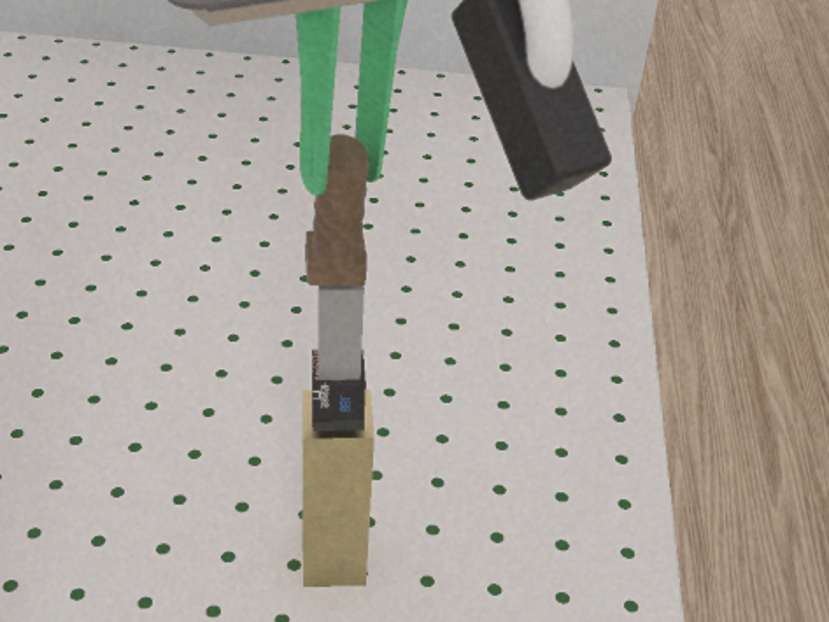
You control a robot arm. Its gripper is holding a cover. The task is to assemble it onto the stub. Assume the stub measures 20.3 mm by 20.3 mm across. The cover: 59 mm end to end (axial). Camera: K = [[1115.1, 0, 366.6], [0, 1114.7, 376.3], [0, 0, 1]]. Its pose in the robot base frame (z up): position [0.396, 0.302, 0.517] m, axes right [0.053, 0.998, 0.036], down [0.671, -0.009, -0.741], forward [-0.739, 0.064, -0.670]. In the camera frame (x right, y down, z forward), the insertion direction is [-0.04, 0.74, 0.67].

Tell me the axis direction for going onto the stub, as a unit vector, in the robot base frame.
[0.00, 0.00, -1.00]

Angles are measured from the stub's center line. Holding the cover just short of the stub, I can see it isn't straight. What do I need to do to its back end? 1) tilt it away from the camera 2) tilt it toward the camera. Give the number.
2

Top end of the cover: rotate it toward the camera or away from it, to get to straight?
Toward

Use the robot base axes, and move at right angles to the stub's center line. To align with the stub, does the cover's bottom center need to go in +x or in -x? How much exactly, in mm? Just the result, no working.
-x, 4 mm

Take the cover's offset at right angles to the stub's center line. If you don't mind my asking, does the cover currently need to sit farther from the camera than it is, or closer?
farther

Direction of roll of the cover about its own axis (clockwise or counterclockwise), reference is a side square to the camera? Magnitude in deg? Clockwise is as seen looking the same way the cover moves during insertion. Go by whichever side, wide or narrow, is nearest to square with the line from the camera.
counterclockwise, 6°

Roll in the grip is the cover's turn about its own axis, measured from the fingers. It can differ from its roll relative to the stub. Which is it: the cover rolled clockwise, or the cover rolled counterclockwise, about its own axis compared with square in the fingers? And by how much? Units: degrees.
clockwise, 27°

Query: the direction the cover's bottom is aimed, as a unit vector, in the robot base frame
[0.04, -0.05, -1.00]

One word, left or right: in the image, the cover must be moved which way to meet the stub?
right

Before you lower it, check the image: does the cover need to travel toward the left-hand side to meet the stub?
No

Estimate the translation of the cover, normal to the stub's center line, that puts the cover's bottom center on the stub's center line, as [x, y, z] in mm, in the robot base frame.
[-3.6, 3.1, 0.0]

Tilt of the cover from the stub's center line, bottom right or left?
left
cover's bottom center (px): (334,269)
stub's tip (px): (341,276)
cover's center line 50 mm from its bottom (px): (342,171)
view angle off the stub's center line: 53°
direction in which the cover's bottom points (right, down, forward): [-0.08, 0.77, 0.64]
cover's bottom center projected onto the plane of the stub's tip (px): (334,280)
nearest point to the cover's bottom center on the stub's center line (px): (341,264)
